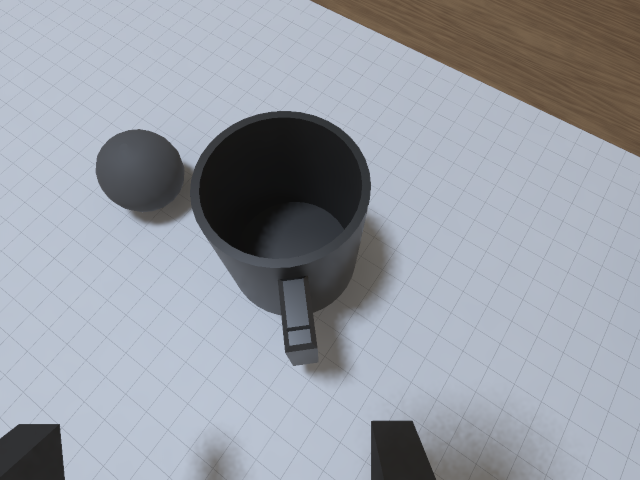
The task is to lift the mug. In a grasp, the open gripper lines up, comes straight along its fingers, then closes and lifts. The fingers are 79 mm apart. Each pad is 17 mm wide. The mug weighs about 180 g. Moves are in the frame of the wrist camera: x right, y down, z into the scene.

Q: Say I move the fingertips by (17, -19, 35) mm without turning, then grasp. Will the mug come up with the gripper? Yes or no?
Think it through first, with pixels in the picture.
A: Open fingertips: (177, 345) and (406, 343)
Their height above the table: 75 mm
Way in: clear.
Between the pads: nothing. They close 7 mm short of it.
Answer: No

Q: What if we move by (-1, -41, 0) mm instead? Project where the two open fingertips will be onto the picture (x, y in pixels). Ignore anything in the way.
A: (60, 295) and (367, 292)

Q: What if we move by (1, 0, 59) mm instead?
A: (158, 377) and (355, 375)
